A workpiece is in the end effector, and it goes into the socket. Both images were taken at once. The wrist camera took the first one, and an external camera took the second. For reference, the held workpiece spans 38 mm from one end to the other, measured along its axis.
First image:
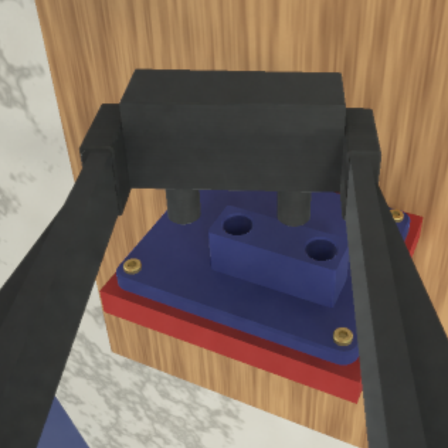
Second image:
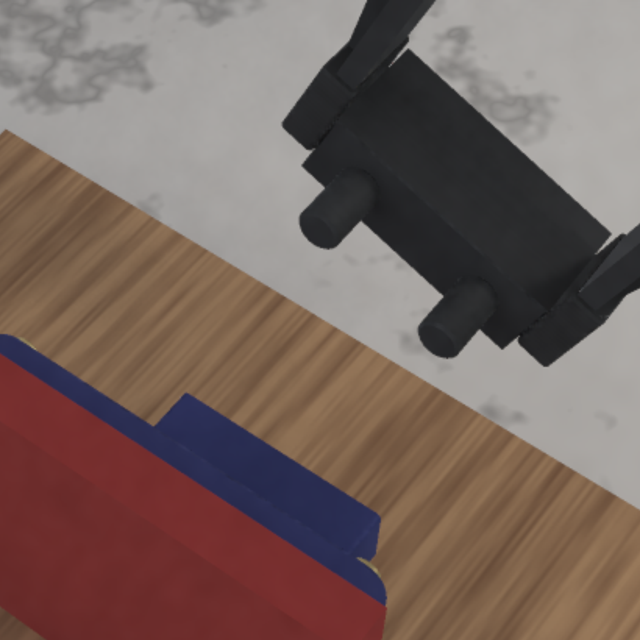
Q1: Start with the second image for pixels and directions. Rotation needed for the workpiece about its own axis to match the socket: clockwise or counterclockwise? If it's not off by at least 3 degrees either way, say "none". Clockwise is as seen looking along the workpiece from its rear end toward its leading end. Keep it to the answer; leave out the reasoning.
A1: Clockwise

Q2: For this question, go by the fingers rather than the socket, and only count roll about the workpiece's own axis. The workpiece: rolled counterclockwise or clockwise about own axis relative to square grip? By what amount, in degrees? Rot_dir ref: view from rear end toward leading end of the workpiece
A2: 0 degrees

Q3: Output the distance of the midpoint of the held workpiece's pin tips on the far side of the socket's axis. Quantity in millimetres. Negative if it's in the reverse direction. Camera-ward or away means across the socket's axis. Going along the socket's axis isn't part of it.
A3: -24

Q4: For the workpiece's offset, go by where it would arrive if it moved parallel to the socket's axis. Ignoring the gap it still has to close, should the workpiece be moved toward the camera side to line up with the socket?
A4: No

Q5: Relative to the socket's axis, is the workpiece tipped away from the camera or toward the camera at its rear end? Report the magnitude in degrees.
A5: Away, 3 degrees
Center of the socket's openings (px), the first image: [278, 235]
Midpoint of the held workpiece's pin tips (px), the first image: [239, 216]
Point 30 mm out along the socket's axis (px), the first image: [279, 158]
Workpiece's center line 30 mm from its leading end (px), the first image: [236, 115]
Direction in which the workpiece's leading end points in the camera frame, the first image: [-0.01, 0.84, 0.54]
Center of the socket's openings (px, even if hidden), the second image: [279, 473]
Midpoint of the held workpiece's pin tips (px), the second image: [376, 286]
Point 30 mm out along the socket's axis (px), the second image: [374, 363]
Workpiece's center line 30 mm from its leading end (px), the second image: [467, 186]
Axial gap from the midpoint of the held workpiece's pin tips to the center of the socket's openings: 28 mm
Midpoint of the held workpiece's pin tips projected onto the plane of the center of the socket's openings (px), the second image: [281, 392]
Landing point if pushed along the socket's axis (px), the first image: [242, 291]
